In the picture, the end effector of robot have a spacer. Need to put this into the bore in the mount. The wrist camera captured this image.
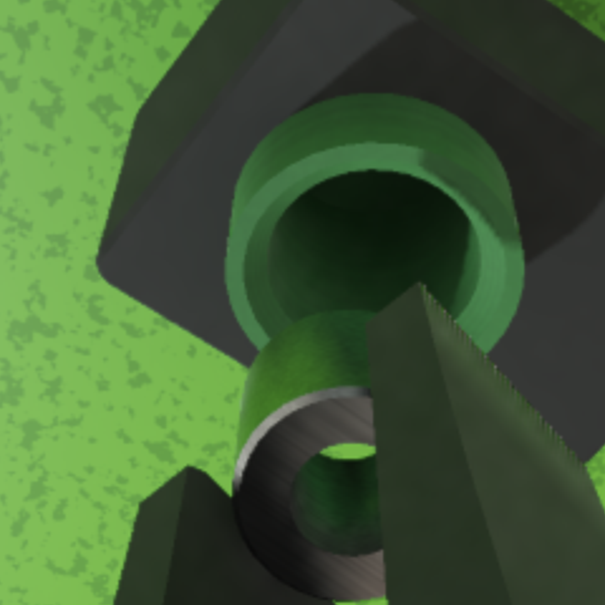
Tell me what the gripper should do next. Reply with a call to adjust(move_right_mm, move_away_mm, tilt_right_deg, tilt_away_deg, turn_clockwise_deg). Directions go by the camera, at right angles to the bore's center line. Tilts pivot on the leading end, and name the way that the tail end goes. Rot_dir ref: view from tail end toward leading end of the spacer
adjust(2.3, -2.9, -1, 12, 0)
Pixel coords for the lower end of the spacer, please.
[347, 408]
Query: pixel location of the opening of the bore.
[373, 275]
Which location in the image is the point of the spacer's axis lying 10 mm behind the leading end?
[350, 470]
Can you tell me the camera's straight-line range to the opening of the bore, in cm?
12.6 cm
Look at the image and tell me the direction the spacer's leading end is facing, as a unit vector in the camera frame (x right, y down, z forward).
[0.04, -0.29, 0.96]
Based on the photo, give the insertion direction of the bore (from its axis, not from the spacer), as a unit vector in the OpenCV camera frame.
[0.05, -0.48, 0.88]
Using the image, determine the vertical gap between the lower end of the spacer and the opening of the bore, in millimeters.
14.5
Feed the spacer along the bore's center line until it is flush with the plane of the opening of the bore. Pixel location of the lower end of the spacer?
[347, 305]
